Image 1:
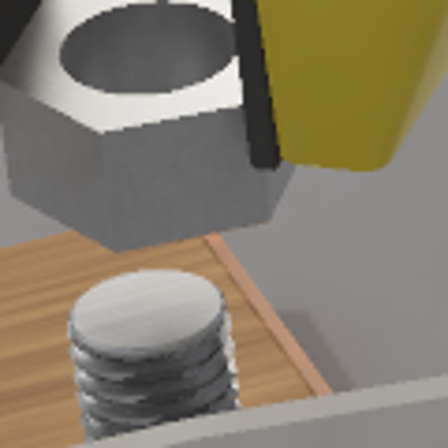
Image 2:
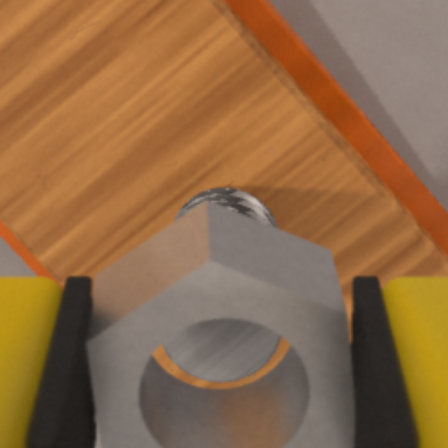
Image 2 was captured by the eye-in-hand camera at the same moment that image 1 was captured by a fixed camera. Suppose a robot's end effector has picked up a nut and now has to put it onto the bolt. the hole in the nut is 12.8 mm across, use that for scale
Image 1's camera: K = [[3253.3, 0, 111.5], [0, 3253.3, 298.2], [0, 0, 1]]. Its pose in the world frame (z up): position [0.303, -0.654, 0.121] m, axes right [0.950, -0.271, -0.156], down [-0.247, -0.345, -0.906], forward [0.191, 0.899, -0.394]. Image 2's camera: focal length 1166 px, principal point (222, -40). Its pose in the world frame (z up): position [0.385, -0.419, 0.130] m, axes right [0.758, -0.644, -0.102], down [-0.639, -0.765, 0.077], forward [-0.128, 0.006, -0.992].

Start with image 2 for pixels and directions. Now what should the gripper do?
Swing the nut's tail end 4° left and 4° closer to the camera, pivoting on its leading end. Shift the nut 5 mm farther from the camera. Then push it straight on.
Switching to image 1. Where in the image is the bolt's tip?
(146, 308)
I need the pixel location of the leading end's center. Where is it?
(162, 168)
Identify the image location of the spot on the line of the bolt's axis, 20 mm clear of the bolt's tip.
(112, 60)
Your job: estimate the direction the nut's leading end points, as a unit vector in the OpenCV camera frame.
[0.10, 0.81, 0.58]
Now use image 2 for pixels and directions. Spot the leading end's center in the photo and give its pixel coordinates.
(219, 321)
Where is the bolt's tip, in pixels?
(219, 325)
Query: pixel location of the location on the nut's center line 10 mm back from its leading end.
(224, 393)
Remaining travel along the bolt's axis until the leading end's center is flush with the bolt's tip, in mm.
9 mm
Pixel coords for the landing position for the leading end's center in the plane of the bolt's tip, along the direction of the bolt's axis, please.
(222, 274)
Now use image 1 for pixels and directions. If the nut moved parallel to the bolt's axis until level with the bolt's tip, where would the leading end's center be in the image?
(175, 274)
